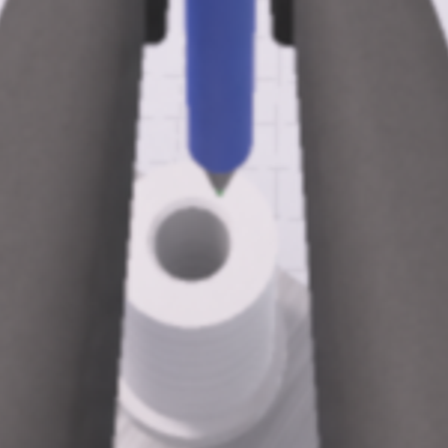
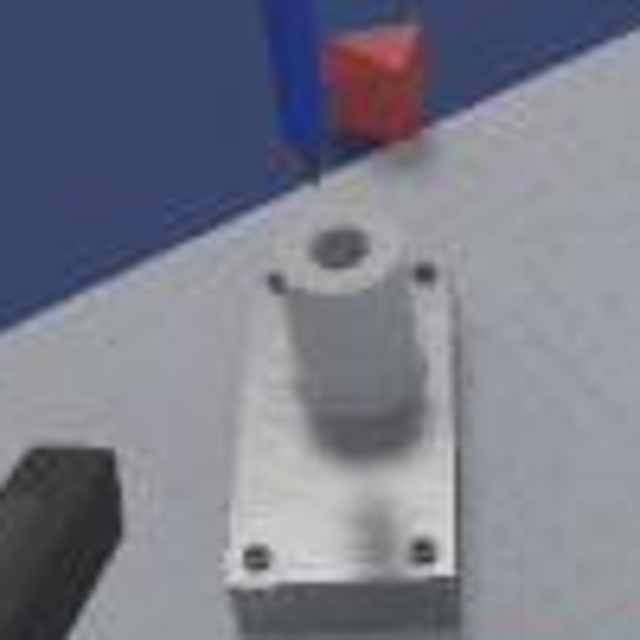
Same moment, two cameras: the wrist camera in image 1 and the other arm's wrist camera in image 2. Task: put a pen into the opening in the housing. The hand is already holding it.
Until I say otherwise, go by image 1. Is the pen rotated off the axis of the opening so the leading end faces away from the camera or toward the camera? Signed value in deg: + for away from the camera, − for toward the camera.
0
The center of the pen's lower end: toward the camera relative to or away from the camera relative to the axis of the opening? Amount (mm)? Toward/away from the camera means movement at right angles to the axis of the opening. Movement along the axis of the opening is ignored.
Toward, 5 mm
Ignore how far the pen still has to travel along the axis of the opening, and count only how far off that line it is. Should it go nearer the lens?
No
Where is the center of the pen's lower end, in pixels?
(219, 194)
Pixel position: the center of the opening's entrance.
(192, 240)
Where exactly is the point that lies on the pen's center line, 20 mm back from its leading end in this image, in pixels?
(220, 106)
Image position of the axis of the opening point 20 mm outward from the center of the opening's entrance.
(190, 160)
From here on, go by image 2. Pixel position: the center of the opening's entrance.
(339, 245)
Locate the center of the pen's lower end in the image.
(316, 188)
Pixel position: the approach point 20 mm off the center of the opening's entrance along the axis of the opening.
(326, 164)
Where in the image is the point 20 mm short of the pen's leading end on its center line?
(301, 99)
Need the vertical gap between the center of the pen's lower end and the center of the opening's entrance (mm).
20 mm
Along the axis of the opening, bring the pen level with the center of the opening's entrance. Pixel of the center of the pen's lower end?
(329, 268)
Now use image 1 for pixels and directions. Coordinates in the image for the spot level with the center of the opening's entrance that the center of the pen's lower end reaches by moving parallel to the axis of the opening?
(219, 272)
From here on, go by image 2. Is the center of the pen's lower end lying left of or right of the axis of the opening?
Left
